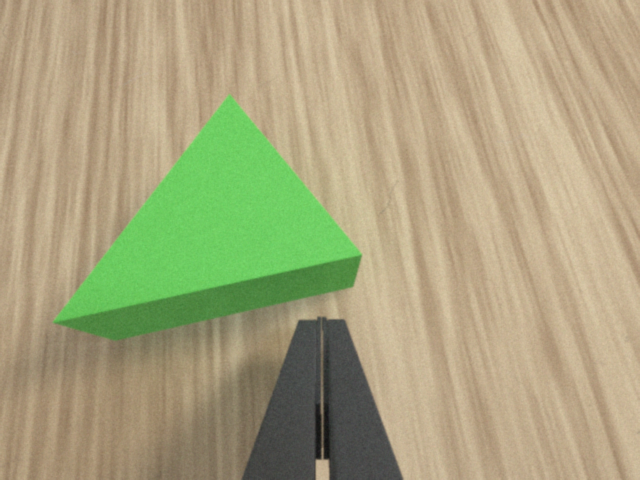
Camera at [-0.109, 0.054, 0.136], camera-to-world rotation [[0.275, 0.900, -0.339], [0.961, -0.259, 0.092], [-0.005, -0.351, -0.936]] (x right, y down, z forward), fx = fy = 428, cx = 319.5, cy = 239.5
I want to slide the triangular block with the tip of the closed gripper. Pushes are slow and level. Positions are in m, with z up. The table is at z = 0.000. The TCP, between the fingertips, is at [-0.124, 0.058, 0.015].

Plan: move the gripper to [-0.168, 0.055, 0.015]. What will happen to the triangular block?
It slides, and turns counterclockwise by about 40° (seen from above).

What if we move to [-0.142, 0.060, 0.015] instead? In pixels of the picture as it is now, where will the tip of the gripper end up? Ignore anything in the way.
[312, 278]

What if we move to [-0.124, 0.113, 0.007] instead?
[493, 292]

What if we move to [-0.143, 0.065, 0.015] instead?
[327, 271]
